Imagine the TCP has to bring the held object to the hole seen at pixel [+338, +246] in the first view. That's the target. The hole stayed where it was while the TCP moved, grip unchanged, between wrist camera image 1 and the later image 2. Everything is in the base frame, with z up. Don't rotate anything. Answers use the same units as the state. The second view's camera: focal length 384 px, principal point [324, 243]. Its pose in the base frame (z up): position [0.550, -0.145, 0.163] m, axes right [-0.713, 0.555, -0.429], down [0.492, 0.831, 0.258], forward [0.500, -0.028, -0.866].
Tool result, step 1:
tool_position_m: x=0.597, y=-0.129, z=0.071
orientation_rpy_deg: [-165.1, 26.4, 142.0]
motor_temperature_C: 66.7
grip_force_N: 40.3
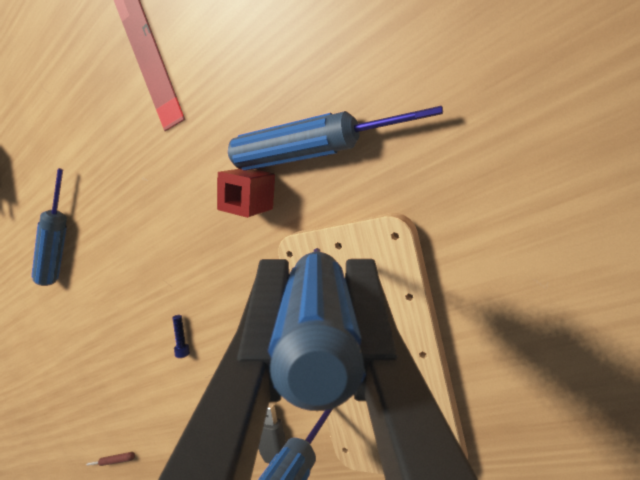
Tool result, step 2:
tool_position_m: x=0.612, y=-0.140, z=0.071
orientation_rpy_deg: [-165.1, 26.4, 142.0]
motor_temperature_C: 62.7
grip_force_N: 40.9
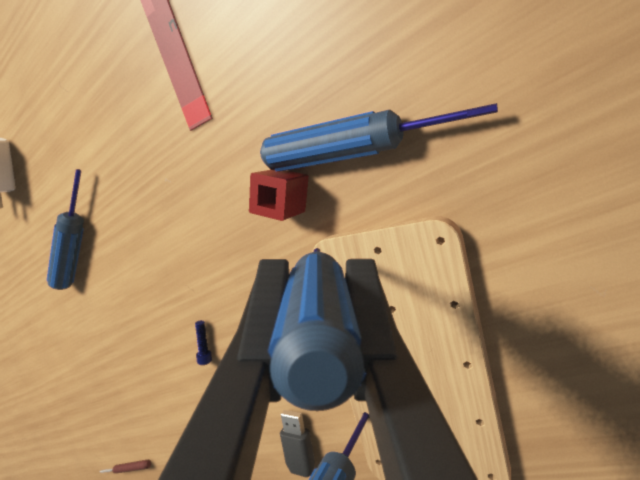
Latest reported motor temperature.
62.7 C
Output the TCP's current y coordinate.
-0.140
